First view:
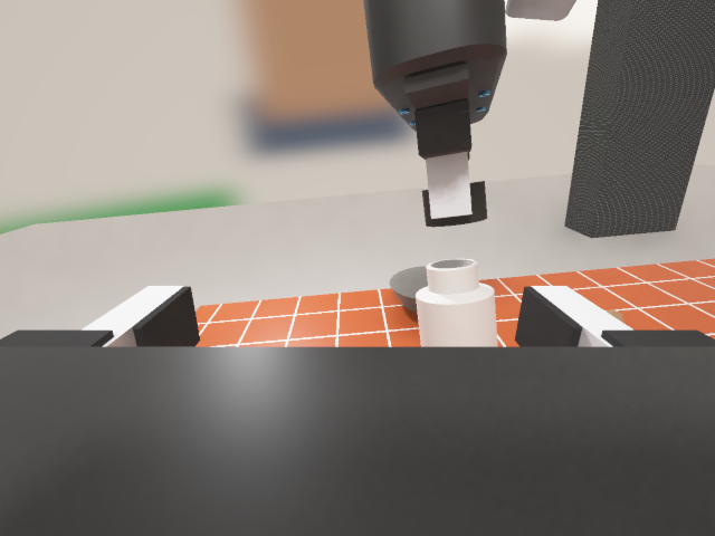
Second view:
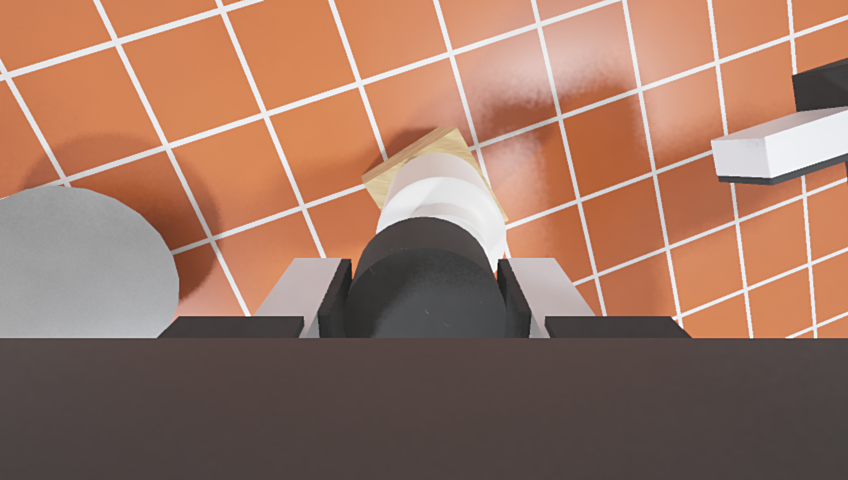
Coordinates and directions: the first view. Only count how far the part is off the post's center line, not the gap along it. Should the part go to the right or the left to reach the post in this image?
The left
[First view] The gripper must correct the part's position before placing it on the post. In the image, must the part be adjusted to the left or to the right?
To the left
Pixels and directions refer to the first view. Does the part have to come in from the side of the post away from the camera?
Yes
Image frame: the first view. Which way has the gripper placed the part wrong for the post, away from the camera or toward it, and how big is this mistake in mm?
Away from the camera, 6 mm.
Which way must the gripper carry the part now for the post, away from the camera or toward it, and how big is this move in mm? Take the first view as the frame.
Toward the camera, 6 mm.
